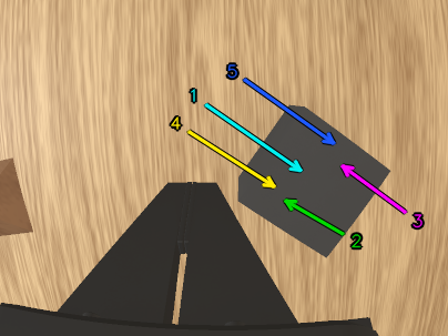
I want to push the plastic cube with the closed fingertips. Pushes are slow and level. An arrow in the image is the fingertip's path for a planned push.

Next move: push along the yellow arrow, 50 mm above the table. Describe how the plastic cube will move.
It slides, and turns counterclockwise by about 20° (seen from above).
